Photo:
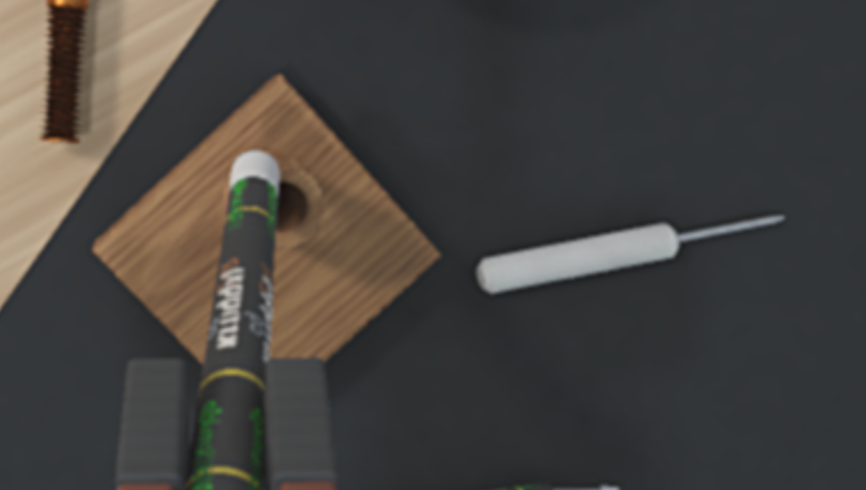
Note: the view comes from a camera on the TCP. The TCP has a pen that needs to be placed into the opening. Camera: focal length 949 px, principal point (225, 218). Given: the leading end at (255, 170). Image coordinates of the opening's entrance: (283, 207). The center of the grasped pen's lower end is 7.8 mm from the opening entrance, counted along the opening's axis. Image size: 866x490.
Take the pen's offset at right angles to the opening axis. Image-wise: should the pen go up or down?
Down
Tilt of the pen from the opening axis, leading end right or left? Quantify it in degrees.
8 degrees right
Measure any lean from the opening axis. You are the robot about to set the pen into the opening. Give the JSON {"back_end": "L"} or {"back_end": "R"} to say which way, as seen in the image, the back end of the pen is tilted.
{"back_end": "L"}
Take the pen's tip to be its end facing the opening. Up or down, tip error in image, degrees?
Up 21°
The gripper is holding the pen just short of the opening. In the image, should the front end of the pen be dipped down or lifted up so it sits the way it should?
down
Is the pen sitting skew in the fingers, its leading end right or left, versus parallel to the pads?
right
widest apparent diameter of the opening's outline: 51 px
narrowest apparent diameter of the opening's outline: 50 px
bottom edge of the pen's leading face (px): (256, 187)
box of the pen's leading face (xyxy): [236, 153, 274, 187]
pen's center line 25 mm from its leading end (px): (250, 222)
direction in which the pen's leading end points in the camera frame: [0.07, -0.48, 0.88]
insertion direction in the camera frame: [-0.08, -0.13, 0.99]
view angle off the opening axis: 11 degrees
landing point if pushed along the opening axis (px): (252, 168)
